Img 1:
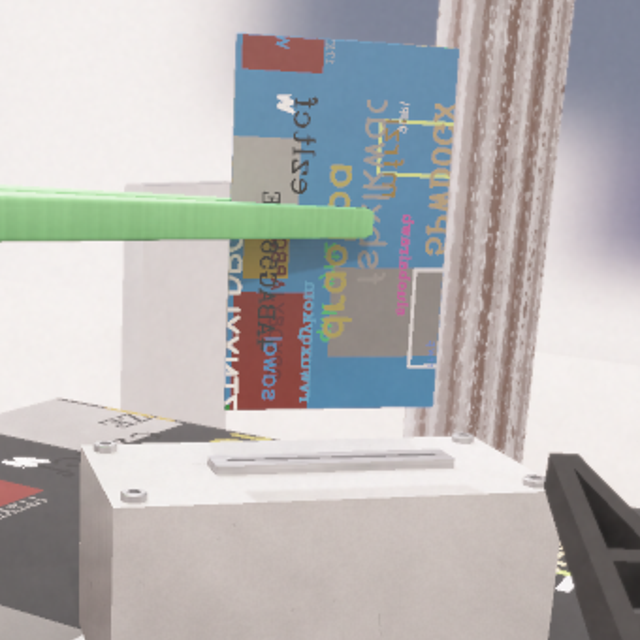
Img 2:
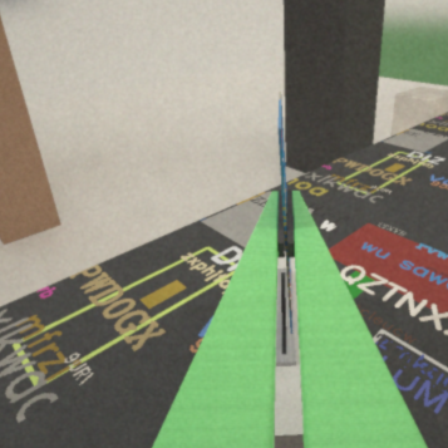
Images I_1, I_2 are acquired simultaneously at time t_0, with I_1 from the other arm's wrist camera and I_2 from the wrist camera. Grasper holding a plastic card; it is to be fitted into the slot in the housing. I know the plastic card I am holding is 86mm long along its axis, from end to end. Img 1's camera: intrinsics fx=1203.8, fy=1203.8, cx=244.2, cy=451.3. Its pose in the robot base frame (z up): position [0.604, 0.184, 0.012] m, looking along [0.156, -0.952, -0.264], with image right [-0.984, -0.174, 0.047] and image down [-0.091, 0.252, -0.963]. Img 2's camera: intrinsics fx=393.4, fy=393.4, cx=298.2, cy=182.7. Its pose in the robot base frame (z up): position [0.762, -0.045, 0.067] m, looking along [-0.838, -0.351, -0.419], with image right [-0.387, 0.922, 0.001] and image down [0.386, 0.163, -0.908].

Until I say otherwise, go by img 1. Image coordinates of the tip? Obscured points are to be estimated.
(330, 408)

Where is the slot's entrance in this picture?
(333, 457)

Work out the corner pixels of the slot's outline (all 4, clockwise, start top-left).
(226, 458), (432, 453), (435, 455), (228, 461)

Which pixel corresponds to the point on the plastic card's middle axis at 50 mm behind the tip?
(341, 200)

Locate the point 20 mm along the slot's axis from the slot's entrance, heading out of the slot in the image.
(338, 379)

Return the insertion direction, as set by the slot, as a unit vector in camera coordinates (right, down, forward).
[-0.05, 0.96, 0.26]

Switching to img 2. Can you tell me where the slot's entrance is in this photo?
(283, 308)

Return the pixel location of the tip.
(290, 289)

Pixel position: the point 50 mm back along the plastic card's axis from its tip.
(284, 193)

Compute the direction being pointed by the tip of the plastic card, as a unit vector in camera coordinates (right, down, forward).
[0.04, 0.91, 0.42]

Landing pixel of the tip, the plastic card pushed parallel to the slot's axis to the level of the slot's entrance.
(290, 312)

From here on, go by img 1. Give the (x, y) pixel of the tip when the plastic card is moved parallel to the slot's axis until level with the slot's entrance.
(327, 461)

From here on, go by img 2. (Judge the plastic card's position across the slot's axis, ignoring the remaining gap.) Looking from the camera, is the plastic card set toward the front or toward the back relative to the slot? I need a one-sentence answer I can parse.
It is set toward the front.

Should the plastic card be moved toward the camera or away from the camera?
away from the camera

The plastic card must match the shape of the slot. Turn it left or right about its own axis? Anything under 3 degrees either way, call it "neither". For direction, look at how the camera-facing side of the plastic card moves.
neither

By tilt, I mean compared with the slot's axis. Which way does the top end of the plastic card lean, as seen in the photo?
Left

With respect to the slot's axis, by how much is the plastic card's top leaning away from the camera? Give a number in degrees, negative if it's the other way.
0

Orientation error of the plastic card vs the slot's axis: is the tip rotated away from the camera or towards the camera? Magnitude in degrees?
0 degrees
